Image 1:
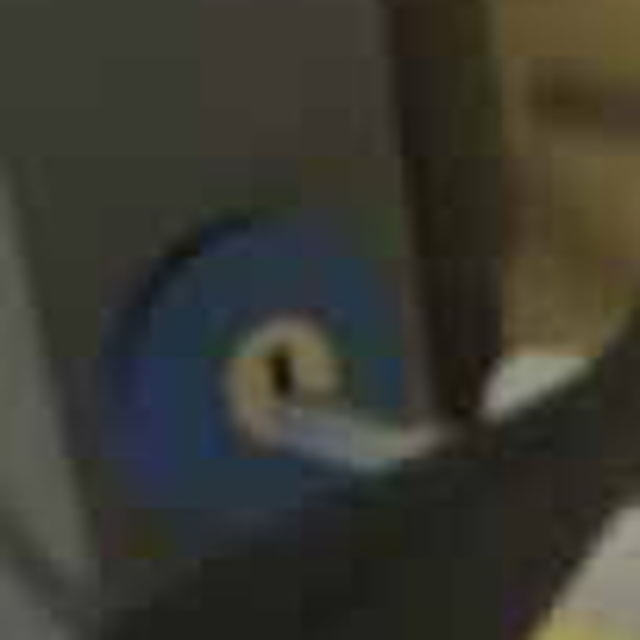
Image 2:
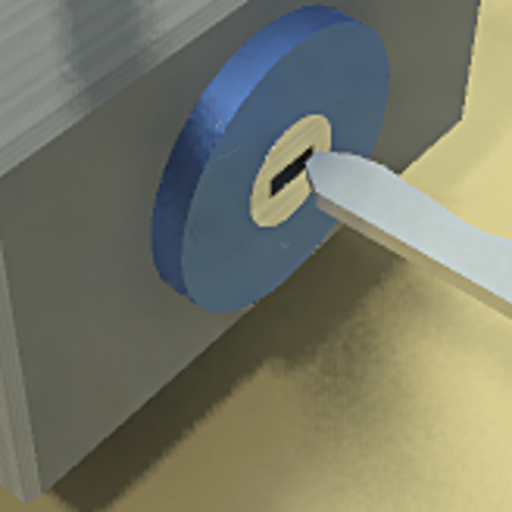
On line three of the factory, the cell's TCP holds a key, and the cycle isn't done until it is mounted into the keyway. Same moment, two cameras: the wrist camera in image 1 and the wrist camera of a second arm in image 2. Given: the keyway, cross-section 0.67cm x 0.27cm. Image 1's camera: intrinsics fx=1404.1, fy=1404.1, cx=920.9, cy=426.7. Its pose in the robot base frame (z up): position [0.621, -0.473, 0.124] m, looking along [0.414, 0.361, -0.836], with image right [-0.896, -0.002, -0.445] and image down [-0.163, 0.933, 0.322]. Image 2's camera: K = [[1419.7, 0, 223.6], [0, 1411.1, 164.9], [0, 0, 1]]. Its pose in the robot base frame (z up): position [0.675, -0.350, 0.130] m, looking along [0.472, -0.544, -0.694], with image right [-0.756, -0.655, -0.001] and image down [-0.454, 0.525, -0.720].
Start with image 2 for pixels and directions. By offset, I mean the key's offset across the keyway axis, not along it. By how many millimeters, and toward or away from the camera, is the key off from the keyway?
3.8 mm toward the camera.

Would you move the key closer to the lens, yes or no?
No

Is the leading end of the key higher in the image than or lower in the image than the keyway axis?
Higher

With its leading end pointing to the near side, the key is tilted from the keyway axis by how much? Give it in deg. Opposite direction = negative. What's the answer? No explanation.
-2
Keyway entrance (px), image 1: (283, 381)
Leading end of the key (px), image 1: (276, 411)
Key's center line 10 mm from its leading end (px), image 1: (350, 430)
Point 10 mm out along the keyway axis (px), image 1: (357, 397)
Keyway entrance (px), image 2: (291, 171)
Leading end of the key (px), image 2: (312, 164)
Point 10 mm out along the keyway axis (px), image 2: (376, 220)
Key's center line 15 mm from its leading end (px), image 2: (447, 240)
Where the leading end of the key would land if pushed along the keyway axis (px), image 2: (284, 148)
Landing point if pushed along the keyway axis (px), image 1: (251, 406)

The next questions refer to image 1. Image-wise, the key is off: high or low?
Low

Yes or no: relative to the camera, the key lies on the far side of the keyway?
No
